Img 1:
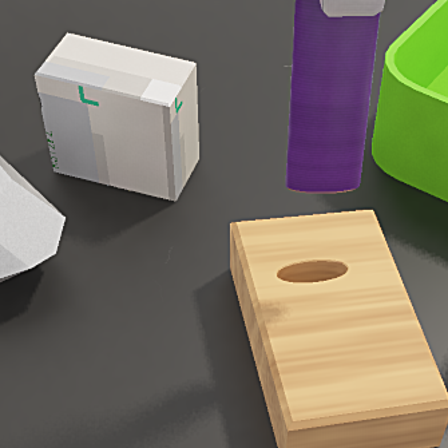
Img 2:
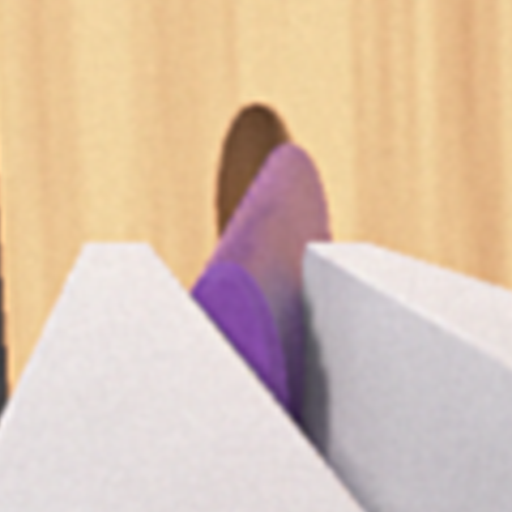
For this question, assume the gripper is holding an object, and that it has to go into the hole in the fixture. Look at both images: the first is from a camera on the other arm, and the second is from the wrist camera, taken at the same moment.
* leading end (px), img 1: (322, 188)
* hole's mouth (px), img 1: (312, 271)
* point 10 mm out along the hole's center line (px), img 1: (315, 241)
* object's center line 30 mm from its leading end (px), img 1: (333, 58)
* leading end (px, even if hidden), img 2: (289, 259)
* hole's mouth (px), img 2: (261, 212)
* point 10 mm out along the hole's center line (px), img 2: (274, 231)
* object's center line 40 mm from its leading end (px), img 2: (251, 360)
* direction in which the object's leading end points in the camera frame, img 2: [0.18, -0.15, 0.97]
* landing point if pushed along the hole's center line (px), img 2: (252, 206)
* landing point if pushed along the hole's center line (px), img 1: (314, 268)
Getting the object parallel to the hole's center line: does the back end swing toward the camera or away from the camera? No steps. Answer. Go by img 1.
toward
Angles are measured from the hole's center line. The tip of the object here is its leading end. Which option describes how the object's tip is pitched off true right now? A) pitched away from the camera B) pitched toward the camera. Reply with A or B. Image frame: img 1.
B
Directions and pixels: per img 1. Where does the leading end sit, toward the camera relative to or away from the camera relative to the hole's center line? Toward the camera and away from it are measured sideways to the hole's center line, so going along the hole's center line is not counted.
away
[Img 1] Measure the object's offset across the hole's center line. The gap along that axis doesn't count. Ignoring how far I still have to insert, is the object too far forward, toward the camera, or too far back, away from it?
It's too far back.
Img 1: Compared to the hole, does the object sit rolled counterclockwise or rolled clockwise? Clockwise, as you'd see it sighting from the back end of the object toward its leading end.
clockwise
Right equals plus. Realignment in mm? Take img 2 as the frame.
0.7 mm
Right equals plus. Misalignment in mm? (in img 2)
-0.7 mm
